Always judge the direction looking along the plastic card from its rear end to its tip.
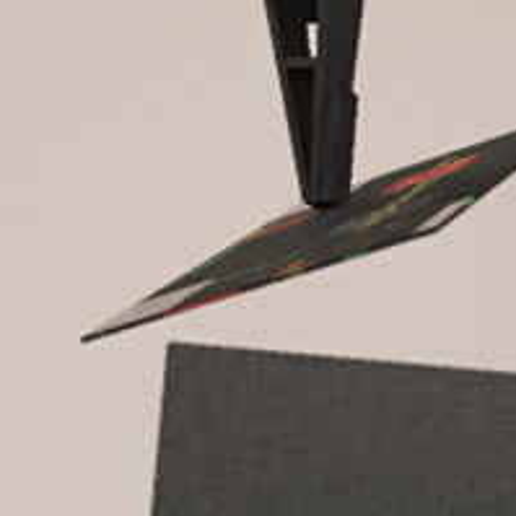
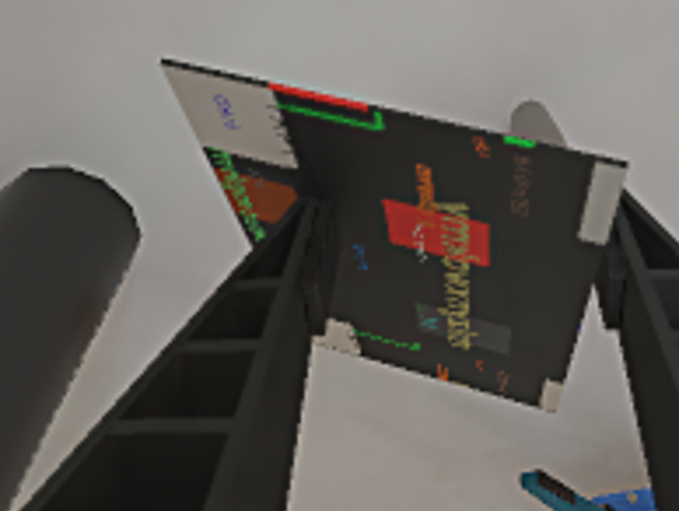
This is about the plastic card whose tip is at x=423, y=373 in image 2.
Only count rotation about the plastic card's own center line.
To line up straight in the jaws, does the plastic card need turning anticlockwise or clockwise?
Anticlockwise
